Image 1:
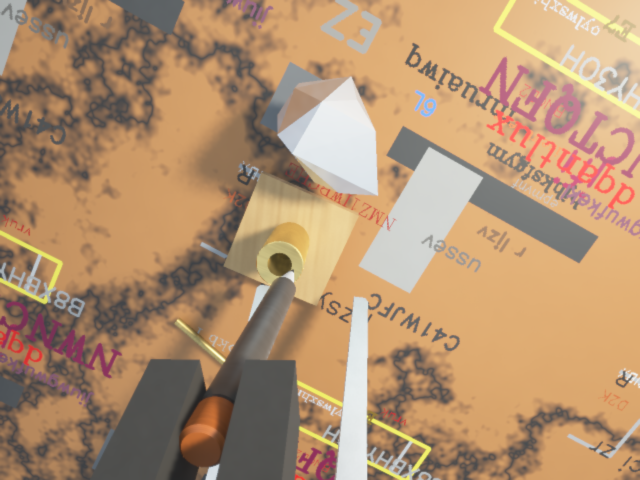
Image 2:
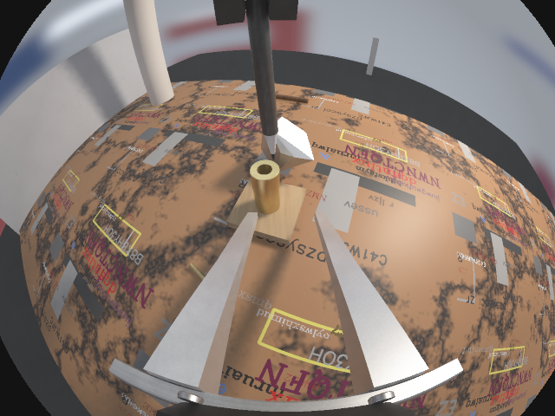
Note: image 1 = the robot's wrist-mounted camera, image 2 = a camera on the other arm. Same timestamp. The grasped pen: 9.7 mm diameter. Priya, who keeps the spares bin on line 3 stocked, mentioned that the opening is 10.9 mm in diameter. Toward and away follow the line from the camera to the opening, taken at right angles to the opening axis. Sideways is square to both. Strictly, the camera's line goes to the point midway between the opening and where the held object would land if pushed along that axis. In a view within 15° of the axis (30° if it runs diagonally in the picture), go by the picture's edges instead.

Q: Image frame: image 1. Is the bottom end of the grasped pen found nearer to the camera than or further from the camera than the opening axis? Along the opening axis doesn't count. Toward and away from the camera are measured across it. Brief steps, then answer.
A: Image 1: leading end at (292, 270), opening at (279, 264)
Image 2: leading end at (273, 159), opening at (264, 169)
Let g be the gap along the axis, d the offset away from image 1's camera, and s the offset to the right in image 1
s ≈ 6.2 mm
In image 1 it looks 0.0 mm out along the axis: 0.32 g + 0.95 d - 0.05 s = 0.0
In image 2 it looks 6.2 mm out along the axis: 0.73 g - 0.63 d - 0.26 s = 6.2
Solving: g = 8.5 mm, d = -2.5 mm
Answer: Nearer
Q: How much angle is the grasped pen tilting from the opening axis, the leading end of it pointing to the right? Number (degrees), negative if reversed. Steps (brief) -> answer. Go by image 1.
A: Leading end at (292, 270)
50 mm back along its center line: (267, 319)
If it were straight, that would be at (276, 319)
The difference has a component of 8.5 px to the left
At about 3.18 px/mm, that's 8.5 / 3.18 = 2.7 mm
Its rear end leans asin(2.7 / 50) = 3° that way, so its leading end points to the right
Answer: +3
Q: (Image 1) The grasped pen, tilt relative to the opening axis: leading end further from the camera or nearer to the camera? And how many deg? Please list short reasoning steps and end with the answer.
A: If it were straight, the grasped pen would be seen about 19° from end-on
It's seen about 20° from end-on
Its rear end leans 20 - 19 = 1° further from the camera, so its leading end points nearer to the camera
Answer: Nearer, 1°
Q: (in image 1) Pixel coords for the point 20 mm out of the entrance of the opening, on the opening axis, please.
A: (273, 279)
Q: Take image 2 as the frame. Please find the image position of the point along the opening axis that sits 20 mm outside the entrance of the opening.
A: (262, 146)
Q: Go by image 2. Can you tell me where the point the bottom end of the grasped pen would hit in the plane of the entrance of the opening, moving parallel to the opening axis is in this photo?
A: (274, 168)
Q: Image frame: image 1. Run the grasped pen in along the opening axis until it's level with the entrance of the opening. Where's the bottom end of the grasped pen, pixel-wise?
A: (294, 264)
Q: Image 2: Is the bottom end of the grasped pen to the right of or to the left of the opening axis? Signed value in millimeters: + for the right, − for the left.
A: +6.7
